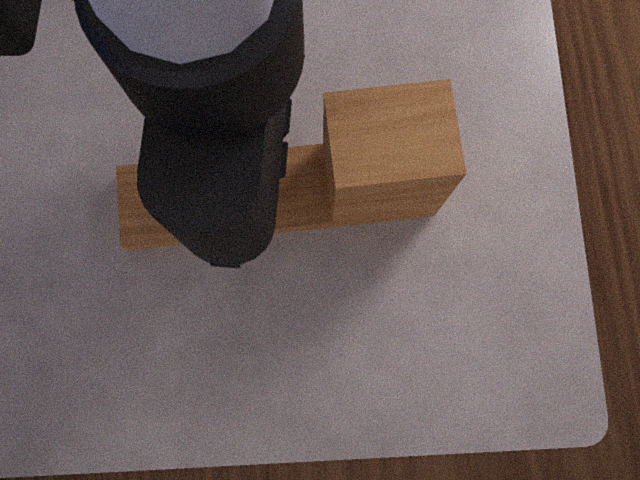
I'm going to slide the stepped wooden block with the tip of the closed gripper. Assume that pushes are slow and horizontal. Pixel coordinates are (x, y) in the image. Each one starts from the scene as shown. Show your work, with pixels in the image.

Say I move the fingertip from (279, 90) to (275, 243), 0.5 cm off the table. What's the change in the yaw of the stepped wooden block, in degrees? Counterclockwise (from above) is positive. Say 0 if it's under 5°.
Center of mass: (343, 170)
Looking along the push, its line passes 3.4 cm right of the center of mass.
Pushing on the right turns it counterclockwise.
Answer: 47

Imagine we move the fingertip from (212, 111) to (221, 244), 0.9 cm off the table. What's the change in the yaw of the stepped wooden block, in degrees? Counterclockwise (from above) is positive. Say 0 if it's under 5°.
Center of mass: (343, 170)
Looking along the push, its line passes 6.4 cm right of the center of mass.
Pushing on the right turns it counterclockwise.
Answer: 35
